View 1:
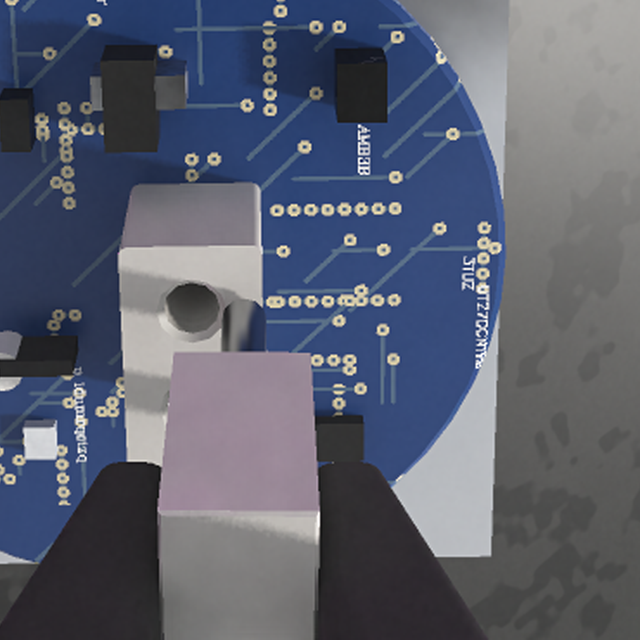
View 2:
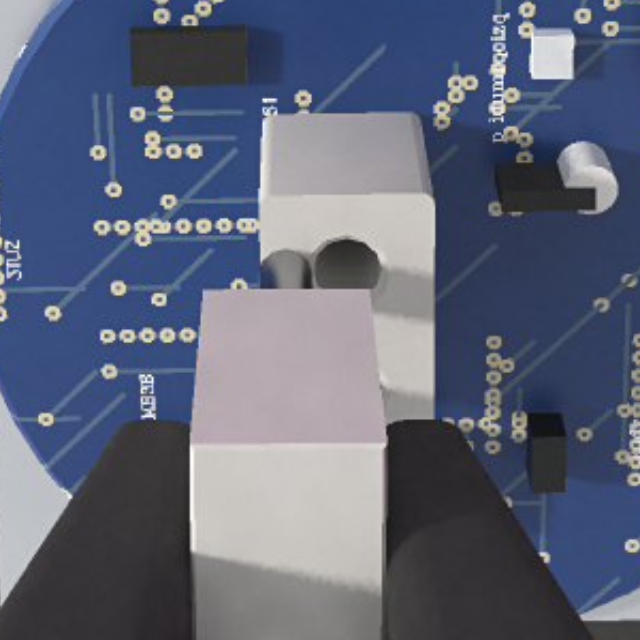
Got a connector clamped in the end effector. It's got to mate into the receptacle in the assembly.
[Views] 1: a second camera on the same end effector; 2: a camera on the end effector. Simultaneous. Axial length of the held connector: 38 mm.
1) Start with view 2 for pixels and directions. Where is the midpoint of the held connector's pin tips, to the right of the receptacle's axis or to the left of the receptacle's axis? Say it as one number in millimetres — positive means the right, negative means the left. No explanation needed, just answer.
-5.6
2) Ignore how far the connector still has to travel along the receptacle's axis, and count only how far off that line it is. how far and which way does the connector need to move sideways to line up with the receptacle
5.6 mm right
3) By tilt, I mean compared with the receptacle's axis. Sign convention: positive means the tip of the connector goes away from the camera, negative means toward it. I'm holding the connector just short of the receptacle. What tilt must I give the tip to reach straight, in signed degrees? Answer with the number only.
-4
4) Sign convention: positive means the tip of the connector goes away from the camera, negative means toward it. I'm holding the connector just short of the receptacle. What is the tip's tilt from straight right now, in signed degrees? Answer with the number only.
4
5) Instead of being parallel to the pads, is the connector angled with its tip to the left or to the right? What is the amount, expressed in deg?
left, 1°
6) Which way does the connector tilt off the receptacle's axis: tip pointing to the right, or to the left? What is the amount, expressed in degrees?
left, 1°
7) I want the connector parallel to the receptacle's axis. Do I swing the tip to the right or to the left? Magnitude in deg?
right, 1°
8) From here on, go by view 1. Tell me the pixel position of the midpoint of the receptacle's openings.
[193, 361]
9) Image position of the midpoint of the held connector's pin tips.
[244, 365]
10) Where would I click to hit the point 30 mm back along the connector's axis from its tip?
[240, 566]
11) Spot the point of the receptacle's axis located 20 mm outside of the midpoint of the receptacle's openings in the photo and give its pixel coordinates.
[185, 471]
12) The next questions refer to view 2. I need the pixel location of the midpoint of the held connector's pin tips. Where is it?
[285, 337]
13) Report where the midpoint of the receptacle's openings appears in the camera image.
[348, 334]
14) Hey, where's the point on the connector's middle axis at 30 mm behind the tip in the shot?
[287, 543]
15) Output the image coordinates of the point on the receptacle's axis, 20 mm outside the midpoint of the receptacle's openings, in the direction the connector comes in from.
[355, 476]
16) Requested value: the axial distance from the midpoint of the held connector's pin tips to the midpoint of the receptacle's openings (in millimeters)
0.7 mm
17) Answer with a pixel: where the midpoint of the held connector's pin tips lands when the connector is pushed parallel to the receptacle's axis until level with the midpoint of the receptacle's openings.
[285, 332]
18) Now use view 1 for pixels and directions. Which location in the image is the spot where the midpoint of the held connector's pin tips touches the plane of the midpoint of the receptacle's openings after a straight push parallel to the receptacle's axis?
[244, 362]
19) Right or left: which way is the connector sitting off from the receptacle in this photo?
right
